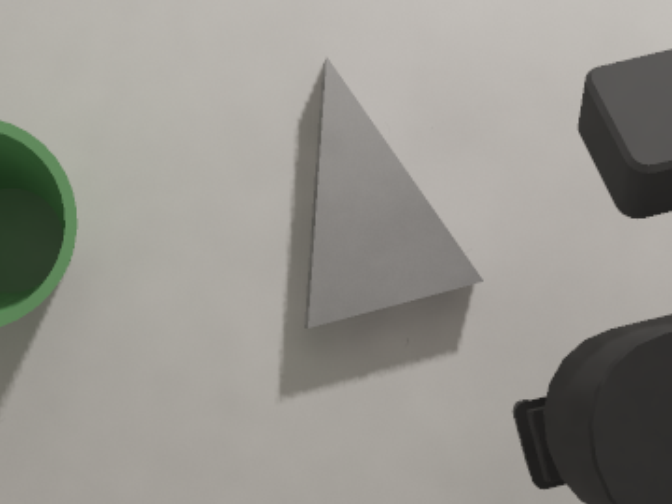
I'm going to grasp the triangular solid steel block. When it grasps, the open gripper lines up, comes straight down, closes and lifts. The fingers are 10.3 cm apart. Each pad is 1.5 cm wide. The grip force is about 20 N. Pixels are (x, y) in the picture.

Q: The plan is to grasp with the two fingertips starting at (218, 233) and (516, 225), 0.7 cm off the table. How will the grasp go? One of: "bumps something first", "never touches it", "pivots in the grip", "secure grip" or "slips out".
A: secure grip
